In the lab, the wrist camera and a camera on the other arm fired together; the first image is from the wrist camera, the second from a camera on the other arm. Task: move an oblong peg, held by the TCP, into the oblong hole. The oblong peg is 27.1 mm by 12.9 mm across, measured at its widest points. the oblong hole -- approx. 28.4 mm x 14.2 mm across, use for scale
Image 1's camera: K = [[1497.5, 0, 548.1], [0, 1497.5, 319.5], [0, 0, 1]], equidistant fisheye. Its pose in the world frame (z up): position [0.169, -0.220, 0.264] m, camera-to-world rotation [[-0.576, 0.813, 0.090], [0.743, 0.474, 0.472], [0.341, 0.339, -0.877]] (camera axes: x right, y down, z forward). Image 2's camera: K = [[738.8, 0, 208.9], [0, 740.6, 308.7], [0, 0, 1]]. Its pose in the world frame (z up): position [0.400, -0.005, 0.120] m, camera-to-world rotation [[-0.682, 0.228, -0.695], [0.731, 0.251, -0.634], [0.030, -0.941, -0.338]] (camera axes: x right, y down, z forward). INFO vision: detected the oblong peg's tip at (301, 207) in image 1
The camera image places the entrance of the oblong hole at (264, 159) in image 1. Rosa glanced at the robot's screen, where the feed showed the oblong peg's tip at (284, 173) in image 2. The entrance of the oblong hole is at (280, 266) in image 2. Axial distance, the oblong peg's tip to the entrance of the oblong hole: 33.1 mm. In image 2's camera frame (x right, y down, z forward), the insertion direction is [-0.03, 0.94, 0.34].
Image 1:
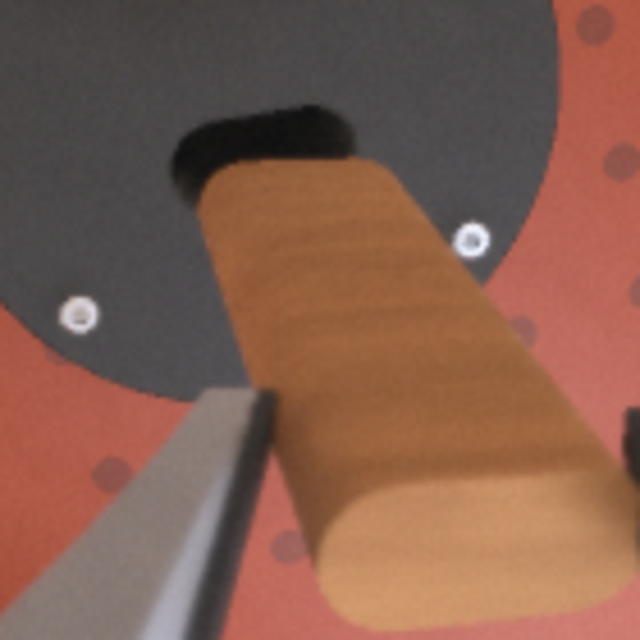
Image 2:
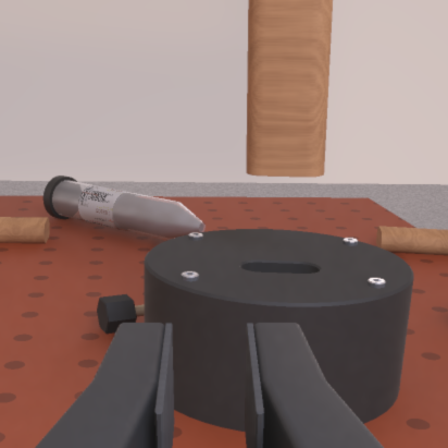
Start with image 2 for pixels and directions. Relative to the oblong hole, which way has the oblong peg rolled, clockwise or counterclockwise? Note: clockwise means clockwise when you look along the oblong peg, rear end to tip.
clockwise

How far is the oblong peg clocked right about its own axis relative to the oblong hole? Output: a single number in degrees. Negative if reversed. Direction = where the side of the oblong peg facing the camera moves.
-8

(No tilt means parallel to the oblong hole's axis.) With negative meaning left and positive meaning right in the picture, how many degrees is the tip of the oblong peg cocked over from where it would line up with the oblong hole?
2°

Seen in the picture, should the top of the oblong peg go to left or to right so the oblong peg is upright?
right

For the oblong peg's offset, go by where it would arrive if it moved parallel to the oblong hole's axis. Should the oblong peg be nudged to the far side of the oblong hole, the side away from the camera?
No

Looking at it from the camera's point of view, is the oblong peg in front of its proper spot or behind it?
behind

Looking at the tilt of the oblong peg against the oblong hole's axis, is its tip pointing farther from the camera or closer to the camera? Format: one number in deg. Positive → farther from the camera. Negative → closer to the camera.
1

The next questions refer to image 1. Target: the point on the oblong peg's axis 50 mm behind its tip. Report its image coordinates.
(381, 355)

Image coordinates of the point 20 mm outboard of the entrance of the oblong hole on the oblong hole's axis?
(287, 194)

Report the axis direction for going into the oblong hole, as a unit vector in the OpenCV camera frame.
[-0.34, -0.34, 0.88]

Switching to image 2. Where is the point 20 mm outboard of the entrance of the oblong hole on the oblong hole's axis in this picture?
(283, 211)

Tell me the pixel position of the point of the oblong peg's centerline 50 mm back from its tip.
(289, 18)

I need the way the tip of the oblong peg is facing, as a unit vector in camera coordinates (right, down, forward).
[0.00, 0.93, 0.36]

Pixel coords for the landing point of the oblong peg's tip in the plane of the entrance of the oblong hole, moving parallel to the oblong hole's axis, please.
(278, 265)

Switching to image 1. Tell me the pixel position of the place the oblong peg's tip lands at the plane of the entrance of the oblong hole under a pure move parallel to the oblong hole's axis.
(260, 148)
